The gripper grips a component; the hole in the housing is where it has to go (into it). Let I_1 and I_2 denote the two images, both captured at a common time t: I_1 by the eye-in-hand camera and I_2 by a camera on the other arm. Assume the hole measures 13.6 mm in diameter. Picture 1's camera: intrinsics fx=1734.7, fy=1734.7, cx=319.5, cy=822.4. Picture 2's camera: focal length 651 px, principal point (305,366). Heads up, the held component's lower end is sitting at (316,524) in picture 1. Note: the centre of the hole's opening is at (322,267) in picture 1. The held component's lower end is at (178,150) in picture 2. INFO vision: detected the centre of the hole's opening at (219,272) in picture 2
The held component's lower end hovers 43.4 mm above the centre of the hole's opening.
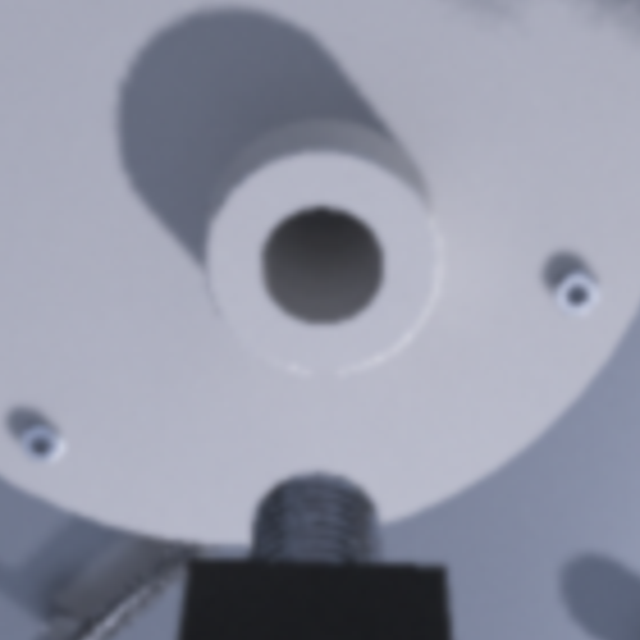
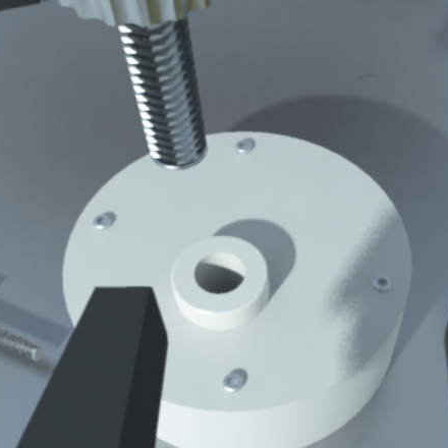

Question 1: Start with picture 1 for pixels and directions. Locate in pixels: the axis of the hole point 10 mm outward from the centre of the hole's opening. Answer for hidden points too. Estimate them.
(321,310)

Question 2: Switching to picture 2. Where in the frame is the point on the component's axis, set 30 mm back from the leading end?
(150,10)

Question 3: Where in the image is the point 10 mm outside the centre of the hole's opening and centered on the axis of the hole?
(215,248)

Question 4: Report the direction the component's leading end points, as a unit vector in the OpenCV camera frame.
[-0.02, 0.48, 0.88]

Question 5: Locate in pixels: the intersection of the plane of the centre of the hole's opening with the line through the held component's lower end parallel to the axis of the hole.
(204,277)

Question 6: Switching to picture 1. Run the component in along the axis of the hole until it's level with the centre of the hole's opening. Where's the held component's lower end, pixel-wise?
(322,303)

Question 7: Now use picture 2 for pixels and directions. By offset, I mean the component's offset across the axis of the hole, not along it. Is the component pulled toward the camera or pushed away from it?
pulled

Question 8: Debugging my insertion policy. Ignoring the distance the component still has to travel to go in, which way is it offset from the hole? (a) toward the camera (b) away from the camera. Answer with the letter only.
a

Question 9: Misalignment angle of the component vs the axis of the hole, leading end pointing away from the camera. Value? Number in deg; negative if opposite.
0
